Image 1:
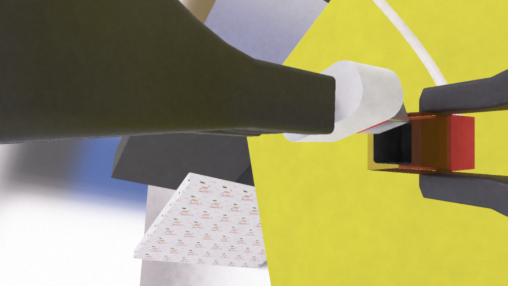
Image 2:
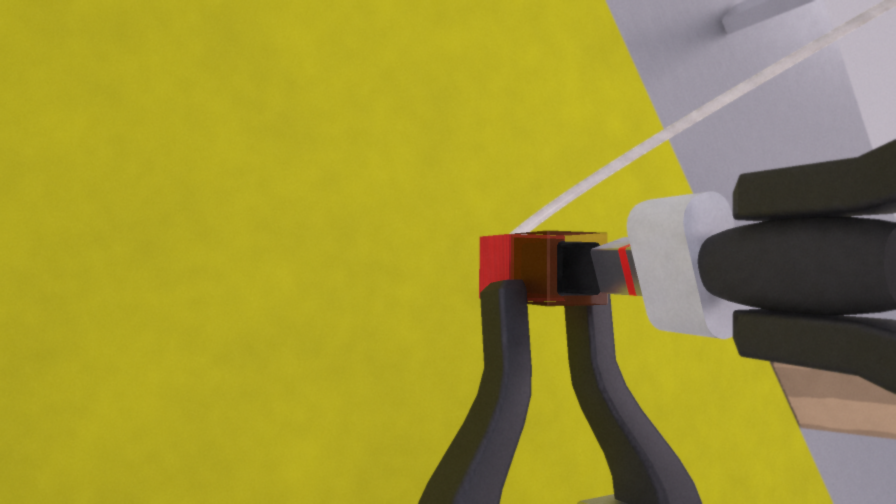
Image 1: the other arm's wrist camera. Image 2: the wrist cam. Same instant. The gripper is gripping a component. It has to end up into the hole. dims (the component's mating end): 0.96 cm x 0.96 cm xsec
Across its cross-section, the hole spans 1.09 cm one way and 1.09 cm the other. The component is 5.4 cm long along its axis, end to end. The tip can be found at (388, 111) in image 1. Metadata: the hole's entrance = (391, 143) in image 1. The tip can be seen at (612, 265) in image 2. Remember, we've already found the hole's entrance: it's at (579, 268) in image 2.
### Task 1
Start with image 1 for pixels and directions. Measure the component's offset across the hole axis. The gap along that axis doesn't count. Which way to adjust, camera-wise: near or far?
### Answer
Near.
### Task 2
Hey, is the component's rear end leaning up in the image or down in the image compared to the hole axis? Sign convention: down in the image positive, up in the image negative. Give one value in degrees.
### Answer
0
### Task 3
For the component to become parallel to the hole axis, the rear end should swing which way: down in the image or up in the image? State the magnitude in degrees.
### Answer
0 degrees
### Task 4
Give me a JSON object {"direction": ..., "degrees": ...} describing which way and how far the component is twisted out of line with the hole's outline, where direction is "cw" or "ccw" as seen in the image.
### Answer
{"direction": "ccw", "degrees": 17}
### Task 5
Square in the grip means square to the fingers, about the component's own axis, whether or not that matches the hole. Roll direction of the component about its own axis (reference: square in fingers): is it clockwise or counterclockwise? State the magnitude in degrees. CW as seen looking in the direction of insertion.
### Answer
Counterclockwise, 17 degrees
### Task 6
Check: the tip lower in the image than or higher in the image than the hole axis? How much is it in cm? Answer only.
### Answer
Higher, 0.82 cm
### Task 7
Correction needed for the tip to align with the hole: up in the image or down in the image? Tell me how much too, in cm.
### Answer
Down, 0.82 cm
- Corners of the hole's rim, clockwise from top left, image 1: (373, 122), (411, 120), (411, 165), (373, 163)
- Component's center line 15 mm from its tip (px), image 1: (350, 107)
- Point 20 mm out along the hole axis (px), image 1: (338, 143)
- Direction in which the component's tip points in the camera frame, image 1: [0.83, 0.00, 0.56]
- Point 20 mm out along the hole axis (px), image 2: (651, 269)
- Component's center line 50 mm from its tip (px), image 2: (868, 265)
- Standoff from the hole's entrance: 0.01 cm
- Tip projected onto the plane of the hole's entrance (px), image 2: (611, 265)
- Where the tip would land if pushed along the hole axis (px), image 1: (388, 111)
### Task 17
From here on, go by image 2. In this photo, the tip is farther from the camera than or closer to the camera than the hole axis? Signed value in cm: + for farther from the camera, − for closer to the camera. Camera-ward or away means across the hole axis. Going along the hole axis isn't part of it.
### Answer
0.83
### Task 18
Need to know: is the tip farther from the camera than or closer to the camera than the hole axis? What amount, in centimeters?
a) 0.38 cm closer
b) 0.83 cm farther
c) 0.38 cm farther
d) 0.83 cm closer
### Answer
b
